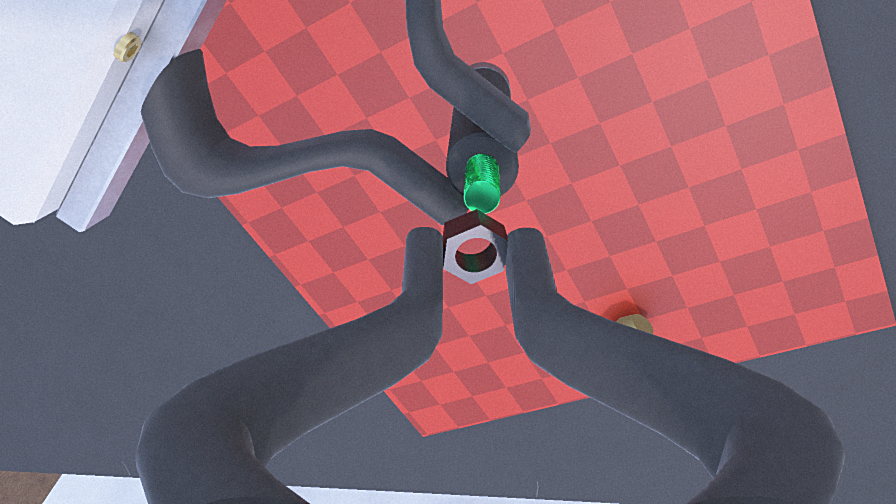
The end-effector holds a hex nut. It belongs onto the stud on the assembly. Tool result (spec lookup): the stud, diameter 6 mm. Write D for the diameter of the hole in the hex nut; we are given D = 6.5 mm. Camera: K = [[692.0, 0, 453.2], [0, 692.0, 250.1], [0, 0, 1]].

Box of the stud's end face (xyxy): [463, 181, 500, 214]
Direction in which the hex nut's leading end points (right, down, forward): [-0.10, -0.56, 0.82]
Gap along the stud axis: 1.9 mm
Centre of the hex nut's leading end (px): (472, 237)

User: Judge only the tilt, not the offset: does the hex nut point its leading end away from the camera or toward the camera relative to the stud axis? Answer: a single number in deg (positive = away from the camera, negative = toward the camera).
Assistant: -6

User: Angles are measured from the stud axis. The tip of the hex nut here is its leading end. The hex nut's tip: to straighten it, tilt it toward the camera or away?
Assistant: Away, by 6°.
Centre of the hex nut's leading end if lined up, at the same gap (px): (482, 202)

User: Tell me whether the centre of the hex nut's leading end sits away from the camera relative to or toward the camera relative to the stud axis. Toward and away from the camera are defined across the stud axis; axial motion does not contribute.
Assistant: Away

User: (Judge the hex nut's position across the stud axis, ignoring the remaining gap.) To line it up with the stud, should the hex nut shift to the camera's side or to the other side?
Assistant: the camera's side
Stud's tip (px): (482, 197)
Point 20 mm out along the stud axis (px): (481, 258)
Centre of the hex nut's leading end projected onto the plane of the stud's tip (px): (472, 232)

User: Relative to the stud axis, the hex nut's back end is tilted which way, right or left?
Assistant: Right

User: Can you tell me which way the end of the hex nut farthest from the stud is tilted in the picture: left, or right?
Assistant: Right
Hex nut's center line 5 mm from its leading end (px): (475, 255)
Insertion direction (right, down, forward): [0.04, -0.47, 0.88]

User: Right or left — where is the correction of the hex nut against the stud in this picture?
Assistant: Right

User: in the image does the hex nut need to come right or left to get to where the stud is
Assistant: right
